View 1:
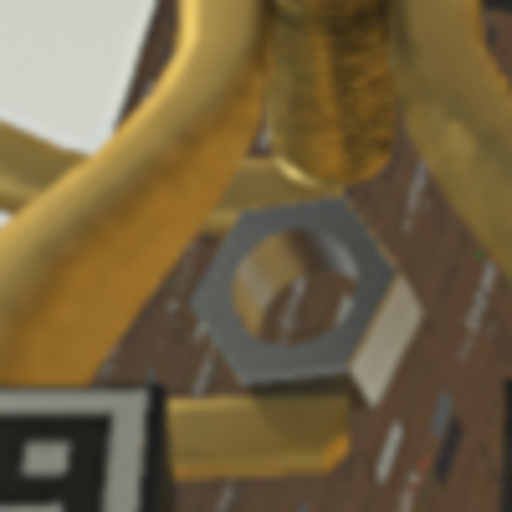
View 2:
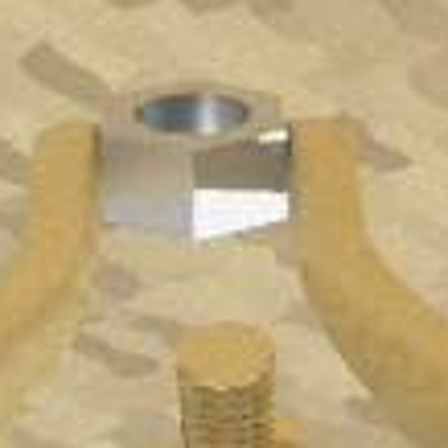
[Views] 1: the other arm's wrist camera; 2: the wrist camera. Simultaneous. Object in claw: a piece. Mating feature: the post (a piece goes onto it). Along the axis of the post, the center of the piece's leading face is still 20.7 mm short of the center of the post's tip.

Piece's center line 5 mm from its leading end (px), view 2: (193,150)
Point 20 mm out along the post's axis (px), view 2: (215,185)
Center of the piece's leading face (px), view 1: (293,286)
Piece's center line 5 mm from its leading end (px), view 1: (308,310)
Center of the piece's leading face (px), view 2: (194,201)
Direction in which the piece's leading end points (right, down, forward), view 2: [0.01, 0.92, 0.39]
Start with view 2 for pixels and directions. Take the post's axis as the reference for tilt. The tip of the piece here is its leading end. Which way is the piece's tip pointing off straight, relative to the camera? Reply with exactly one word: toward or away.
toward
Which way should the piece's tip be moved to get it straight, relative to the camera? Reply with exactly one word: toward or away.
away
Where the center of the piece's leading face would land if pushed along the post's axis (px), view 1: (288,159)
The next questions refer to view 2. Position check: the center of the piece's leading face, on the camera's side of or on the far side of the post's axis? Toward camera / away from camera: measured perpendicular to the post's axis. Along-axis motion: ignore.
Camera's side
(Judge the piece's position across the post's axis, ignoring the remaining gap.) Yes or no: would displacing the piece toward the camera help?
No
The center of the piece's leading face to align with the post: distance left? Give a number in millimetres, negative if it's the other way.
-2.0
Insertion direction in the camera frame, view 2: [0.05, 0.81, 0.59]
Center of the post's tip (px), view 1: (331,136)
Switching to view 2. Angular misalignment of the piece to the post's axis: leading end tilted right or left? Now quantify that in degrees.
Left, 3°
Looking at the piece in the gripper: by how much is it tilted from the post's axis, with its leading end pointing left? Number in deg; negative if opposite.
3
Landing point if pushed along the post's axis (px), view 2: (205,374)
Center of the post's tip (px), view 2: (224,350)
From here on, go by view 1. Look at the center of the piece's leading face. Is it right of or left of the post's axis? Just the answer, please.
Left
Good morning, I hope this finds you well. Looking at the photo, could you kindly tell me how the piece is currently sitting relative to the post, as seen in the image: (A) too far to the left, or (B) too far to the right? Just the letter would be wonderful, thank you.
A
